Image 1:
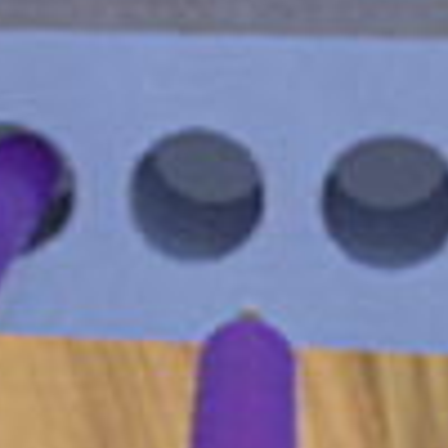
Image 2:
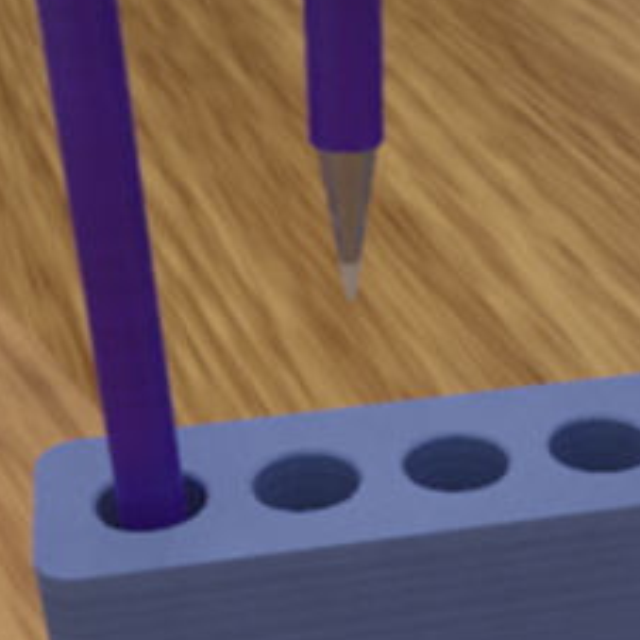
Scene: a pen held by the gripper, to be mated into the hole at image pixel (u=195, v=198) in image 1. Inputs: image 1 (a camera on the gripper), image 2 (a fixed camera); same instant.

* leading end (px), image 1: (249, 308)
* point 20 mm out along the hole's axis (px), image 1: (182, 241)
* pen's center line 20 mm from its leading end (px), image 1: (246, 368)
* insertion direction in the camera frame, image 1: [0.21, -0.24, 0.95]
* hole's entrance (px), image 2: (306, 479)
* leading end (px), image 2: (350, 298)
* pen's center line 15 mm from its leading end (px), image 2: (347, 175)
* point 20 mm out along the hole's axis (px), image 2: (293, 337)
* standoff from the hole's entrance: 26.6 mm
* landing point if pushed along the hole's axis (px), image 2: (364, 492)
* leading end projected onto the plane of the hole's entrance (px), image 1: (261, 244)
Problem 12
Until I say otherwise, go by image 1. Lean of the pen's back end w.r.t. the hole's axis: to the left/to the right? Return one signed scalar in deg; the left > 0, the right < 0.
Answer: -2
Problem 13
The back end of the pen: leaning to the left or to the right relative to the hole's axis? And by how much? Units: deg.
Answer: 2° right
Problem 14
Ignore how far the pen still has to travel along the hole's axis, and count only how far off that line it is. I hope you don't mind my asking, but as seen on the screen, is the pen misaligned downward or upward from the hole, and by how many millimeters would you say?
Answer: Downward, 4.4 mm
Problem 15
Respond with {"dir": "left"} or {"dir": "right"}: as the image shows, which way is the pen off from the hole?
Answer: {"dir": "right"}
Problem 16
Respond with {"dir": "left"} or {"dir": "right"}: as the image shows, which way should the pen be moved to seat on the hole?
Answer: {"dir": "left"}
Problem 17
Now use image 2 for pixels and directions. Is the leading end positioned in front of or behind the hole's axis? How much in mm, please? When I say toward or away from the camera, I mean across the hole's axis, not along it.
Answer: 3.9 mm in front
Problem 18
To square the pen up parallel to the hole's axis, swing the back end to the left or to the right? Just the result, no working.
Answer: left
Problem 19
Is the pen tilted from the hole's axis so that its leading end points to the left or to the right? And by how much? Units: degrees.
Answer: 2° left
